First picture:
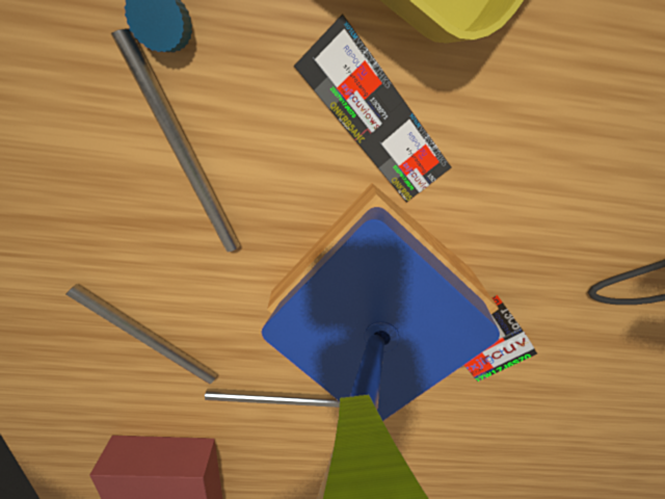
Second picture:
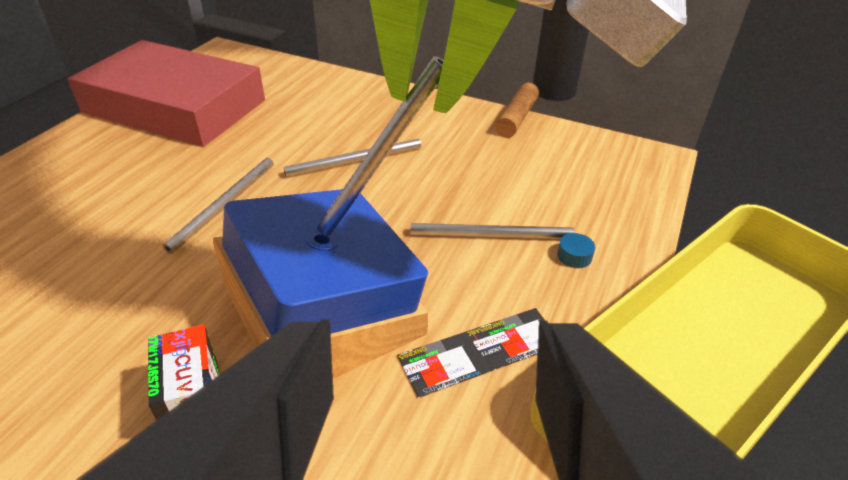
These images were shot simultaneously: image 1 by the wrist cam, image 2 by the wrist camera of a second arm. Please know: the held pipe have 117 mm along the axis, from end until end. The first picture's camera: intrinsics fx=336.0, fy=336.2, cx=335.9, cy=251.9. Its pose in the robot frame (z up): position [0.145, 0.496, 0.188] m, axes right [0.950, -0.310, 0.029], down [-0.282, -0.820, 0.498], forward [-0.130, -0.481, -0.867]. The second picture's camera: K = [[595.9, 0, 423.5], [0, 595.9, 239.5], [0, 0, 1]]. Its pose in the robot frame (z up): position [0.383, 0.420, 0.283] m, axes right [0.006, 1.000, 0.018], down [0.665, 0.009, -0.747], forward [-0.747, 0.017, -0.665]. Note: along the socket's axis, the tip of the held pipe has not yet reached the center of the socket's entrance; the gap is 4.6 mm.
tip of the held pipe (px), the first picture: (375, 343)
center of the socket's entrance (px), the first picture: (381, 338)
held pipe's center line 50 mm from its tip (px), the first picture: (368, 379)
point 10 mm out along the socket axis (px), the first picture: (380, 349)
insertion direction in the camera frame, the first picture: [0.16, -0.34, 0.92]
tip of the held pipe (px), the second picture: (324, 230)
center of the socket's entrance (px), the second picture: (322, 239)
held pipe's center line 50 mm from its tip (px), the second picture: (368, 166)
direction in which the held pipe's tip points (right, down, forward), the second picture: [-0.55, 0.65, 0.53]
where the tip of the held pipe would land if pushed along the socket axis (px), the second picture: (323, 236)
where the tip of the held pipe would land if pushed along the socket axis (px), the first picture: (376, 338)
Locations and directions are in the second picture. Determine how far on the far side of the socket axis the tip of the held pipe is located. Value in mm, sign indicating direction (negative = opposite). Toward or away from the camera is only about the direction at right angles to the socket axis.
3
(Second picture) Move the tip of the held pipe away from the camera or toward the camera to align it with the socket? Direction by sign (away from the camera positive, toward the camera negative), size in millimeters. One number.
-3
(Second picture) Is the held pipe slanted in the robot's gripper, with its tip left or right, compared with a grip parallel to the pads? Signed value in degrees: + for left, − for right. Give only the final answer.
20.5
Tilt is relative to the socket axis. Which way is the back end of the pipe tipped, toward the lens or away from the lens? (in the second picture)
Toward the lens
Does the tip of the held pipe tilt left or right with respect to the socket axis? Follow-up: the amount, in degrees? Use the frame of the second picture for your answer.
left, 19.8 deg
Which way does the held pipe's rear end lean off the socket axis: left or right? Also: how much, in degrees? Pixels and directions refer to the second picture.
right, 19.8 deg
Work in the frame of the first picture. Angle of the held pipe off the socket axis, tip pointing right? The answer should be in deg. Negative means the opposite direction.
1.6
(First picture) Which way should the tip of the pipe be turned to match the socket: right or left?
Left
